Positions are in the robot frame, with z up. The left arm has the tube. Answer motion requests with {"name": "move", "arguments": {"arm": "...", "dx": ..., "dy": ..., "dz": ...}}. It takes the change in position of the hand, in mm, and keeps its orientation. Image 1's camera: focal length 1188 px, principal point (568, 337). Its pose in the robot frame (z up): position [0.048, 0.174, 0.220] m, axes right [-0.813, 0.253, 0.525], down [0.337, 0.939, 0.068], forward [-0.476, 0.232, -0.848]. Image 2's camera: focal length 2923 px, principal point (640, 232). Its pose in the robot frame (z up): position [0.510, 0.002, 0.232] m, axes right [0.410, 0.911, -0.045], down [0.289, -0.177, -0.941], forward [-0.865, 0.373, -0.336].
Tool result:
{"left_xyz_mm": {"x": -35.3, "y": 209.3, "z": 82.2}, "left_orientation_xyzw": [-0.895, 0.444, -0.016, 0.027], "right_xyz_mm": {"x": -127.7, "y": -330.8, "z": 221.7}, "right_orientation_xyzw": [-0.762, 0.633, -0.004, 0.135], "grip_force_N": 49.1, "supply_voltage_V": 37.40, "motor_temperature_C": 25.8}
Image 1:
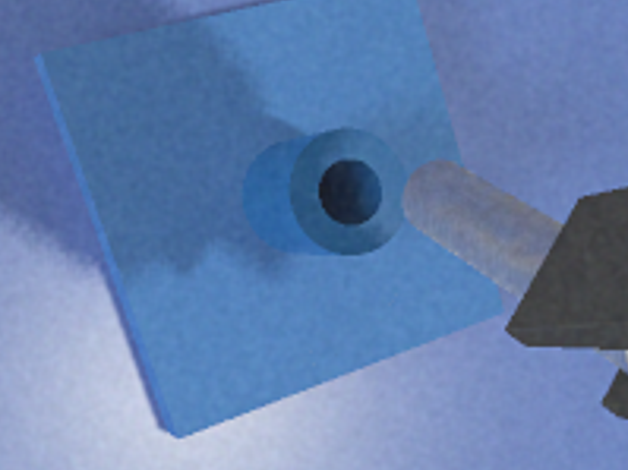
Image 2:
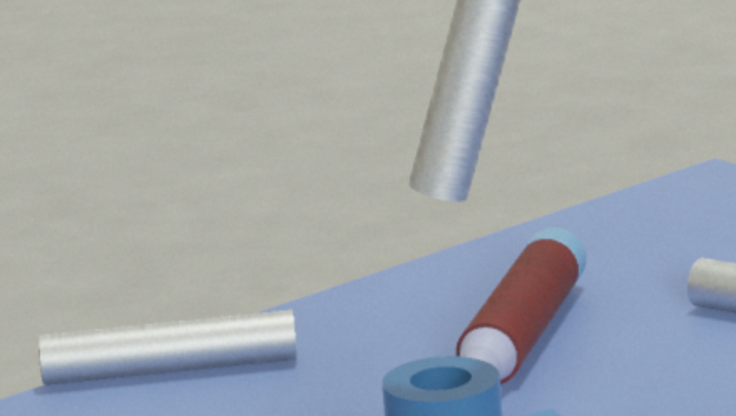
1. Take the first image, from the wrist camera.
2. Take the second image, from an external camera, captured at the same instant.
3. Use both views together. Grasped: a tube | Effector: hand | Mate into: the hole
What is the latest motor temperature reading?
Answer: 25.8 C
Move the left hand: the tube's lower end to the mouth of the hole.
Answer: {"name": "move", "arguments": {"arm": "left", "dx": -2.0, "dy": -1.7, "dz": -42.7}}
